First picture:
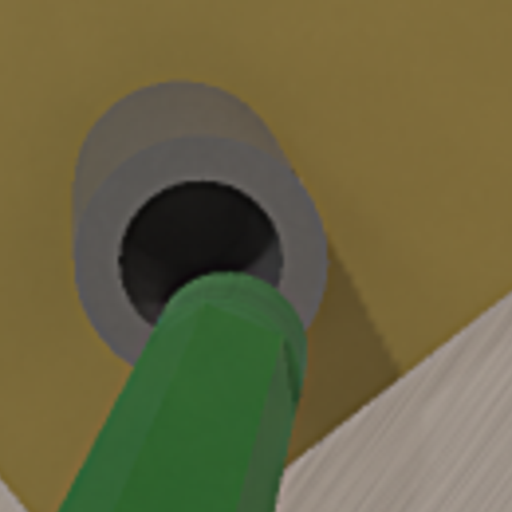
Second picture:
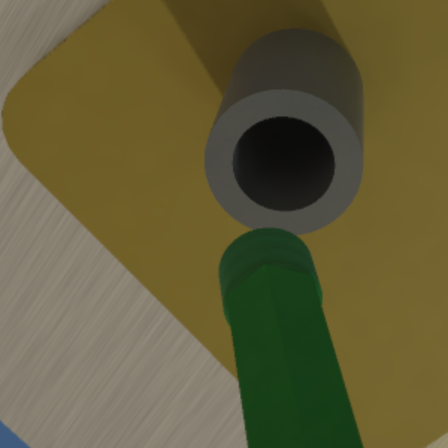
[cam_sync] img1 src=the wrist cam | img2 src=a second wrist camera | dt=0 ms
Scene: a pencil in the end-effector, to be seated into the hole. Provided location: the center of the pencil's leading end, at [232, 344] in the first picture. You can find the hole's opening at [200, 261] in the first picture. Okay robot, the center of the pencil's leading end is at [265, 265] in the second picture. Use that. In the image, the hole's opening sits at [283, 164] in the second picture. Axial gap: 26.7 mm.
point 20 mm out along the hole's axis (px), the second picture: [272, 230]
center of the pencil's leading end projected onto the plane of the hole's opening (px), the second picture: [282, 172]
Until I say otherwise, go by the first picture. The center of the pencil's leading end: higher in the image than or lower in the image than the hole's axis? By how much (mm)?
1.1 mm higher
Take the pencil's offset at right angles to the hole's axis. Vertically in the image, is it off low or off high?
High
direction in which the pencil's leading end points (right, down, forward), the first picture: [0.19, -0.05, 0.98]
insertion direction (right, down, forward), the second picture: [0.00, -0.38, 0.93]
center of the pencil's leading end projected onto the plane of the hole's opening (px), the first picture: [204, 248]
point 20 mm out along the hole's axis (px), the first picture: [220, 331]
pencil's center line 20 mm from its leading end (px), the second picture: [287, 366]
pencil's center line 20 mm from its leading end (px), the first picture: [197, 440]
